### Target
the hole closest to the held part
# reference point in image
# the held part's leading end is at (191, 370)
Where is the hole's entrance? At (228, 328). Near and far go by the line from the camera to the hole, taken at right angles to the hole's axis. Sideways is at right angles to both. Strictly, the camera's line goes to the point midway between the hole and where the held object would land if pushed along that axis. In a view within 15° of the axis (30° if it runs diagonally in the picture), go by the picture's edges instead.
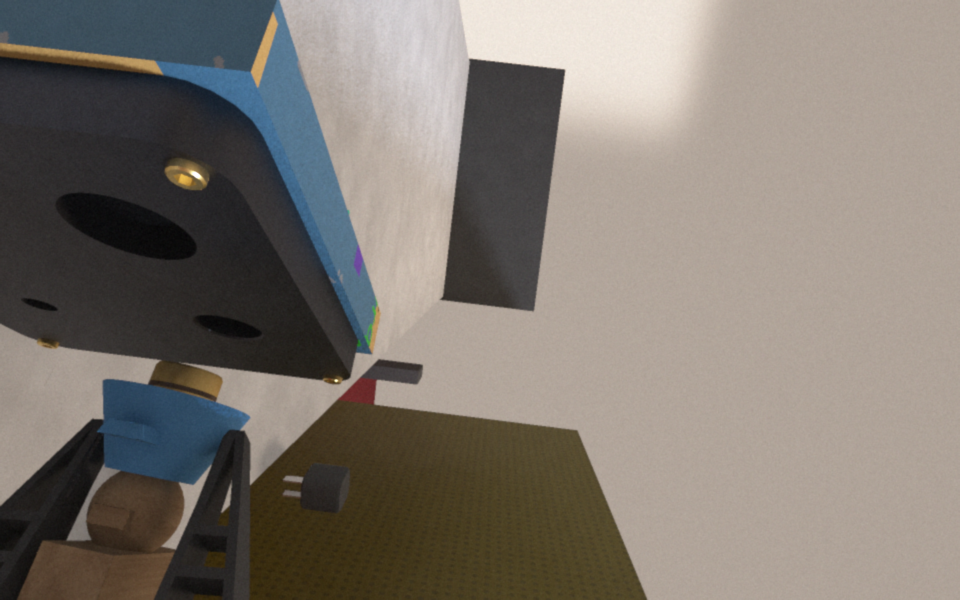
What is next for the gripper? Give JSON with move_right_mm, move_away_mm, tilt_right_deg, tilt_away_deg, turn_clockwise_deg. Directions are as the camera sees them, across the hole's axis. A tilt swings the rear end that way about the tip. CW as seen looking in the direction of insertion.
{"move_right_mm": 4.4, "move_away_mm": 10.5, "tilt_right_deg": 3, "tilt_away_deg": -3, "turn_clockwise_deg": 0}
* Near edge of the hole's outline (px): (231, 319)
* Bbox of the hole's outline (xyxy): [194, 315, 261, 339]
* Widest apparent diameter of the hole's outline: 68 px
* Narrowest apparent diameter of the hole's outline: 18 px
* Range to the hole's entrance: 14.5 cm
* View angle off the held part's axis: 81 degrees
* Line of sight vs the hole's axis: 74 degrees
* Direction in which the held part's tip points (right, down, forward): [0.19, -0.91, 0.37]
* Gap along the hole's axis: 13.4 mm
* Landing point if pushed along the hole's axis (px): (211, 309)
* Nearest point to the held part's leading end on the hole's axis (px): (210, 385)
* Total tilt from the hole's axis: 4 degrees
